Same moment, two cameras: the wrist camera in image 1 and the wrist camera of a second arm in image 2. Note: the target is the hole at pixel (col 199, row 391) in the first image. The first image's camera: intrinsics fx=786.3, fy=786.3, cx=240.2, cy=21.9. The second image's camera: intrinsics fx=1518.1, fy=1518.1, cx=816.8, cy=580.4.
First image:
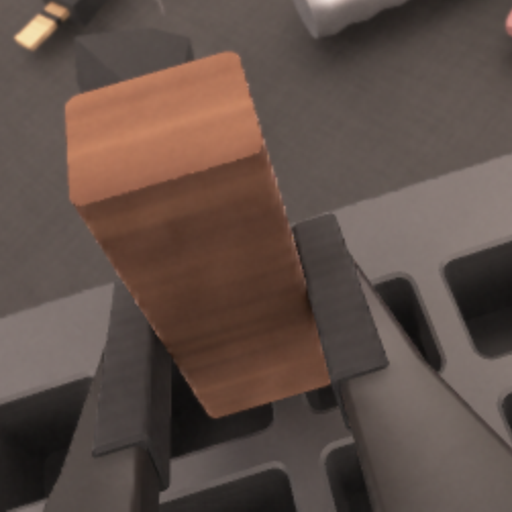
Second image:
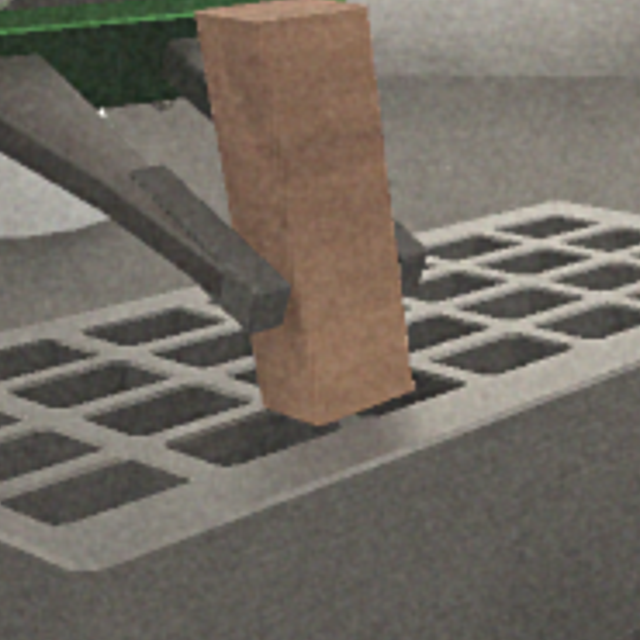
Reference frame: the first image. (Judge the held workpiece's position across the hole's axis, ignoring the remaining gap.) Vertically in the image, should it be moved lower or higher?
Lower

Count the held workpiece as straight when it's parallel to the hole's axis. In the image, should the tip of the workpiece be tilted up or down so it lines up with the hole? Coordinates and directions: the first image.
up

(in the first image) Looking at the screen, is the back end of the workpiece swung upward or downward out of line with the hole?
upward

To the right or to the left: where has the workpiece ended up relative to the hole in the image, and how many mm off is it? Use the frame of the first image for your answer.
To the right, 11.3 mm

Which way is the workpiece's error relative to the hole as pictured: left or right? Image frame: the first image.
Right

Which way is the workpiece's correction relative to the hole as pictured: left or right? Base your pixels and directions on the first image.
Left

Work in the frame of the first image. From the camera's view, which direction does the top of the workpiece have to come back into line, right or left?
Left

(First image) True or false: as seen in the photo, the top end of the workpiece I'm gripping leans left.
False

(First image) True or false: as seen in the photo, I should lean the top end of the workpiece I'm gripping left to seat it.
True
